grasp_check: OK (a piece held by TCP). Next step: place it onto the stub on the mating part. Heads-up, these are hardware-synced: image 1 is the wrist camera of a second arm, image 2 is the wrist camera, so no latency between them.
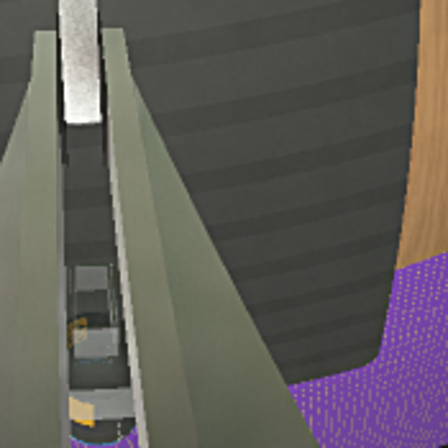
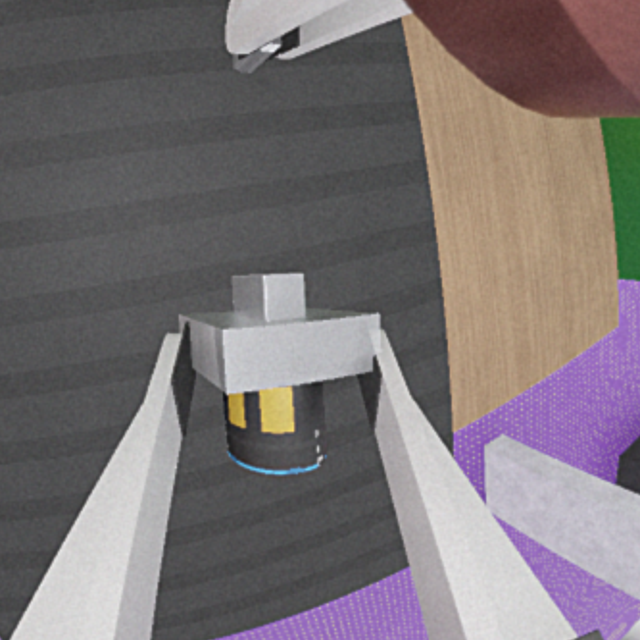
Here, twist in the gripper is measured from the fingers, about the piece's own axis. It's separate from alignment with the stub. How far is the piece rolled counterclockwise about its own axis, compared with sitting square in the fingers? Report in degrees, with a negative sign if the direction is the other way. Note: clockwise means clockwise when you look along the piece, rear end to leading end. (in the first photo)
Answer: -22

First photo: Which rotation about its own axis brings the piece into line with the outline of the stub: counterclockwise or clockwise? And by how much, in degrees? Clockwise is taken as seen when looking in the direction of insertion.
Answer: 1° counterclockwise

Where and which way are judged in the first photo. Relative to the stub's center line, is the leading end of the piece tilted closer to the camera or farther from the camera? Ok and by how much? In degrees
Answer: 5° farther

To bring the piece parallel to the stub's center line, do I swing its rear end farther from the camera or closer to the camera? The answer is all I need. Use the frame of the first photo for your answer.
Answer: Farther

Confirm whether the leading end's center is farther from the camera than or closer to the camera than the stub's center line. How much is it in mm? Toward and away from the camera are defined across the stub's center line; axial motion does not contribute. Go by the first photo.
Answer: 3 mm closer
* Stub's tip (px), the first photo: (82, 101)
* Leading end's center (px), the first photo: (93, 294)
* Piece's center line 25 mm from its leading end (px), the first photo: (95, 346)
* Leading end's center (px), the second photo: (264, 274)
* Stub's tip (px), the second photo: (256, 62)
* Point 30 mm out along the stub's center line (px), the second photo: (257, 150)
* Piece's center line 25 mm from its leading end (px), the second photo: (269, 354)
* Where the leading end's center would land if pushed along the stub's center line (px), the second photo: (258, 59)
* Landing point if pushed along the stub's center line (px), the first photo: (81, 108)

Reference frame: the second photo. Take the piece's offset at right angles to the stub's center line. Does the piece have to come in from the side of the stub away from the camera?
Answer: No
